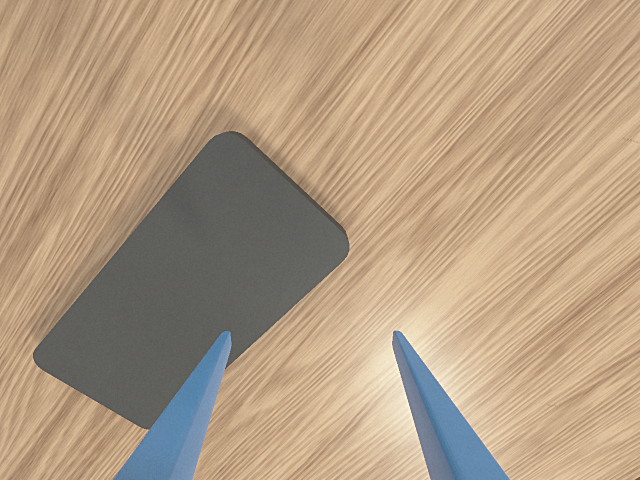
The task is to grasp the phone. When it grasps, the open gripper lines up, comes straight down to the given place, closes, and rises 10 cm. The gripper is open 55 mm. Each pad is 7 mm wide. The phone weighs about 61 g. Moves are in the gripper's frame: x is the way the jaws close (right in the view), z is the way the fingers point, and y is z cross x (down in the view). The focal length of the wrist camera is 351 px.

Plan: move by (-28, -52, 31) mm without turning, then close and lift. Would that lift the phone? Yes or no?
No

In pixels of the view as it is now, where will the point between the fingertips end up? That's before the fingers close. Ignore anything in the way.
(237, 166)
